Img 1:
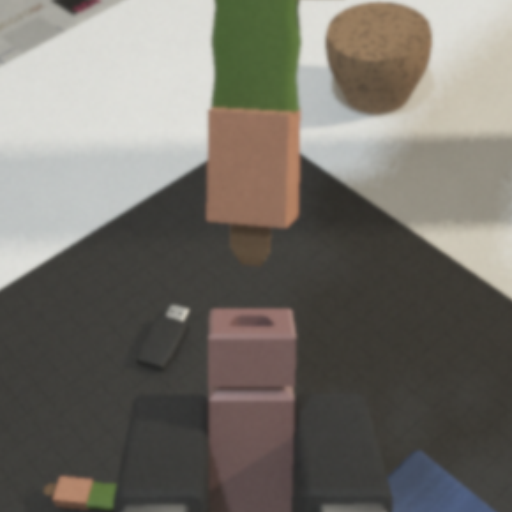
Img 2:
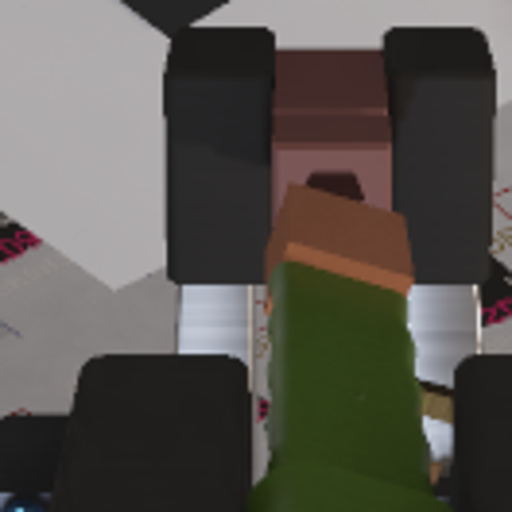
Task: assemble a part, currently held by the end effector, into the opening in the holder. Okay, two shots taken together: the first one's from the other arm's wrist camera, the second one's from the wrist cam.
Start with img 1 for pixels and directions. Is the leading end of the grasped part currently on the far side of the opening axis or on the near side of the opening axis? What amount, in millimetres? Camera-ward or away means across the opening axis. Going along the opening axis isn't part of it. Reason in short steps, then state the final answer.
Img 1: tip at [252, 263], opening at [251, 320]
Img 2: tip at [333, 207], opening at [332, 186]
Let g be the gap along the axis, d the offset away from img 1's camera, and s the offset to the right in img 1
s ≈ 0.0 mm
In img 1 it looks 6.1 mm out along the axis: 0.9 g + 0.43 d = 6.1
In img 2 it looks 1.5 mm out along the axis: 0.4 g - 0.91 d + 0.06 s = 1.5
Solving: g = 6.3 mm, d = 1.1 mm
Answer: far side, 1.1 mm

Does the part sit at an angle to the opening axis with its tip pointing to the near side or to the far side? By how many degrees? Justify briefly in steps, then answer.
If it were straight, the part would be seen about 68° from end-on
It's seen about 73° from end-on
Its back end leans 73 - 68 = 5° to the far side, so its tip points to the near side
Answer: near side, 5°

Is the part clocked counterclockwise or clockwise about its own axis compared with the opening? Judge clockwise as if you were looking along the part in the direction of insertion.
clockwise

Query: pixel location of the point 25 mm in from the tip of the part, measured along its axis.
[256, 28]

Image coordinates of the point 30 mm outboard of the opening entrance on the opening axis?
[254, 44]

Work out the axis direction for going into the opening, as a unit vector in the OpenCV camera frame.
[-0.01, 0.95, 0.30]

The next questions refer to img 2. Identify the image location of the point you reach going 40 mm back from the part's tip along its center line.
[349, 464]

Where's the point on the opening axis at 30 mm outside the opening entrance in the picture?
[338, 382]

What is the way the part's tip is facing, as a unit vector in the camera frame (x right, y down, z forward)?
[-0.04, -0.18, 0.98]

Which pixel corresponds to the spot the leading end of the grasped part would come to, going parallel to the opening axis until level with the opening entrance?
[332, 173]

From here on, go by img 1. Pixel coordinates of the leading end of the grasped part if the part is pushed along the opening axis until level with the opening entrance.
[251, 316]

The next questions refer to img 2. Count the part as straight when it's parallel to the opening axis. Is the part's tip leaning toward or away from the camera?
It's leaning away from the camera.
